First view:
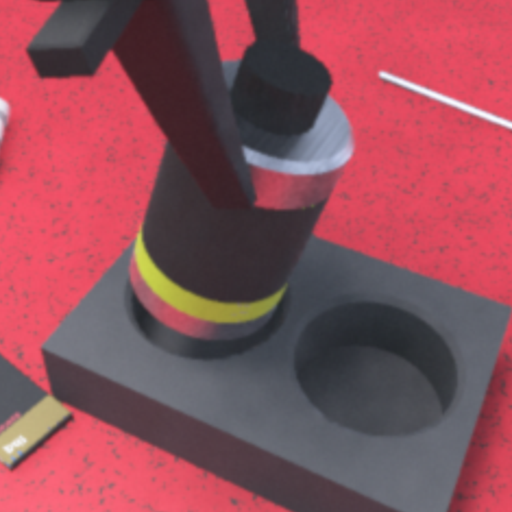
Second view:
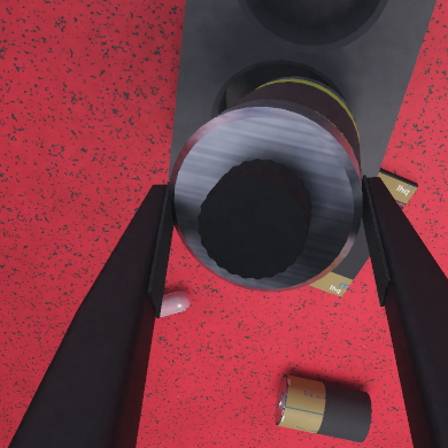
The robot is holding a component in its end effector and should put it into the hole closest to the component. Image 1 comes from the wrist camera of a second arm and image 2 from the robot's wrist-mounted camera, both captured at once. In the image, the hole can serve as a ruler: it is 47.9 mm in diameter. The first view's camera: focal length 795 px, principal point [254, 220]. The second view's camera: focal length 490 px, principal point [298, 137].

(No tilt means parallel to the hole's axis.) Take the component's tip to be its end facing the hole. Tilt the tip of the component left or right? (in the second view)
Left
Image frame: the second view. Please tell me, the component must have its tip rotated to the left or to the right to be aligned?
To the left.
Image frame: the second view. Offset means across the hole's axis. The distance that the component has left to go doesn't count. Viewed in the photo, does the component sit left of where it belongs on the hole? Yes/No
No
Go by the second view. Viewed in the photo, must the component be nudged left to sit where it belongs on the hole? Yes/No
Yes
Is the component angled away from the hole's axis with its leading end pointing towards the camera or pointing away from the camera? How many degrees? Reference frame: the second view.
away, 14°
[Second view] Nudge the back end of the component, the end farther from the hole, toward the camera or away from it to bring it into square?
Away from it
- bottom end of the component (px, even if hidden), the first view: [202, 284]
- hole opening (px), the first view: [208, 292]
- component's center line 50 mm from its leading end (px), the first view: [253, 156]
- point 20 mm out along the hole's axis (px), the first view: [207, 247]
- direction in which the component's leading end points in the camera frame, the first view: [-0.30, 0.71, 0.64]
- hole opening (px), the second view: [280, 126]
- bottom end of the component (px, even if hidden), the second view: [295, 139]
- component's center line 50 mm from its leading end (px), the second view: [273, 184]
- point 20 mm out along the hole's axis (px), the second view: [277, 153]
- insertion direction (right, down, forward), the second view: [0.02, -0.47, 0.88]
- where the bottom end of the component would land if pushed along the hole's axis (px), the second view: [295, 126]
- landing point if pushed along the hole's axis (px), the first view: [203, 306]
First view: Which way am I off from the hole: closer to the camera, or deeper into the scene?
Closer to the camera.
